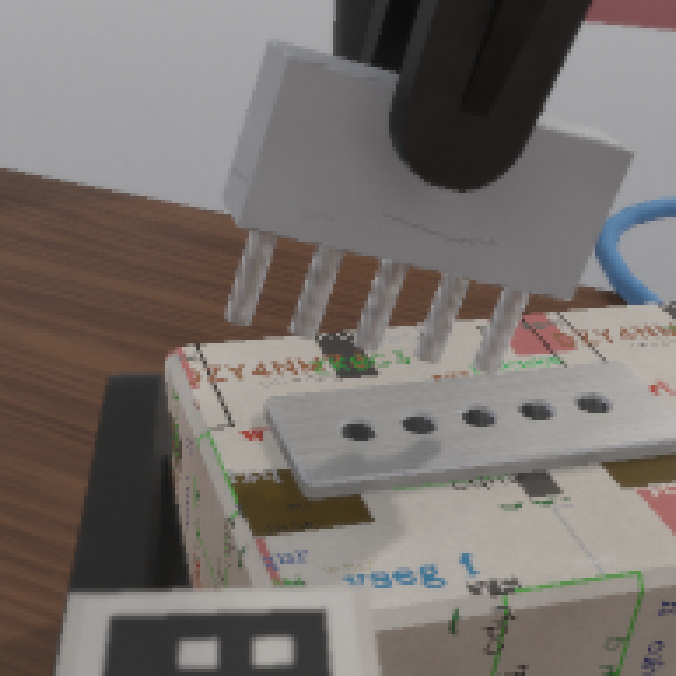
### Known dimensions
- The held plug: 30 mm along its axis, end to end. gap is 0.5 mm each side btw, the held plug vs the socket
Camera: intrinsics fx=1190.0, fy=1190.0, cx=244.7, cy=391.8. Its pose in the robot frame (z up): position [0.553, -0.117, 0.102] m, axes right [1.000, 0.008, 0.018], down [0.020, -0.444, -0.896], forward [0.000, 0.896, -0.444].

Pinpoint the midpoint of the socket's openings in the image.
x=478, y=415
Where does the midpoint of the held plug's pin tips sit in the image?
x=365, y=345
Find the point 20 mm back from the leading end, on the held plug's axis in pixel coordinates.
x=423, y=184
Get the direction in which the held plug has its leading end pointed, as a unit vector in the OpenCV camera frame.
[-0.28, 0.88, 0.39]
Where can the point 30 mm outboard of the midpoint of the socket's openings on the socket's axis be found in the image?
x=518, y=192
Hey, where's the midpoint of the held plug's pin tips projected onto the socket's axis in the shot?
x=493, y=334
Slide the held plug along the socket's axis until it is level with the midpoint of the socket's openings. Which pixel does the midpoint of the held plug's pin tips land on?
x=355, y=428
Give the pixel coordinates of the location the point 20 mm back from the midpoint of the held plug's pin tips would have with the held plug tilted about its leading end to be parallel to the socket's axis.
x=383, y=185
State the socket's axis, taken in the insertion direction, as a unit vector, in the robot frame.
[-0.03, 0.10, -0.99]
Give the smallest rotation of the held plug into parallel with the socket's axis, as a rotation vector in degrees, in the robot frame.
[8, -14, -2]
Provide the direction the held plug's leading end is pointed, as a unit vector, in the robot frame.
[-0.27, -0.04, -0.96]
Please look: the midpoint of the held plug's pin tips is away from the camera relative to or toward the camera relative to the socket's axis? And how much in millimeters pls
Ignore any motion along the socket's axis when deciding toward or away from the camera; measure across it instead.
Toward, 6.9 mm
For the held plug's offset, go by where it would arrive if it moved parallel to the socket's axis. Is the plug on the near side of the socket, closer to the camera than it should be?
Yes
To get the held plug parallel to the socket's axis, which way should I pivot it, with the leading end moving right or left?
Right
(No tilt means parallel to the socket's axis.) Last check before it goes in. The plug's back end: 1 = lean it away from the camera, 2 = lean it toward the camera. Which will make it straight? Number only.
2
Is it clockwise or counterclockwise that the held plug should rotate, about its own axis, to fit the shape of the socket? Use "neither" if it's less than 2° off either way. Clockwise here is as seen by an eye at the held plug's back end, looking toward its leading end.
Counterclockwise
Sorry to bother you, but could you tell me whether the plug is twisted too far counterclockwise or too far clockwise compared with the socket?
Clockwise
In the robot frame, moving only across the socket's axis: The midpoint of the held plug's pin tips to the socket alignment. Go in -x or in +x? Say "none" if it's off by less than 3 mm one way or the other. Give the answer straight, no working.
+x
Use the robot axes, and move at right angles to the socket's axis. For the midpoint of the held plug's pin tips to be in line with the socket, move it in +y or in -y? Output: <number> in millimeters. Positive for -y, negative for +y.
-4.0
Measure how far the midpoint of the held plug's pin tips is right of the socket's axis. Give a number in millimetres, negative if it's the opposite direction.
-14.7
